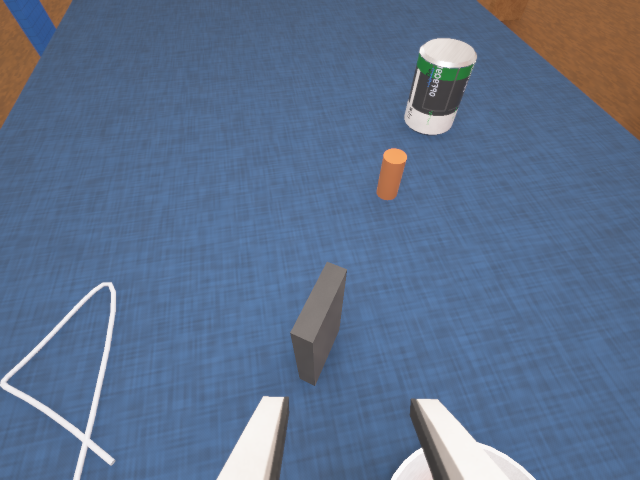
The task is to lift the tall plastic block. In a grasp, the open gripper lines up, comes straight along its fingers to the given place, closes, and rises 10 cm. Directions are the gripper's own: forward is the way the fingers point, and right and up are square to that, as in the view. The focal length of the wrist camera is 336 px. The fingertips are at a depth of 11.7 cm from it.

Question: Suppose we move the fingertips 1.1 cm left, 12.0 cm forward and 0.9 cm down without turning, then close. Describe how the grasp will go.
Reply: It's held firmly, and lifts cleanly.
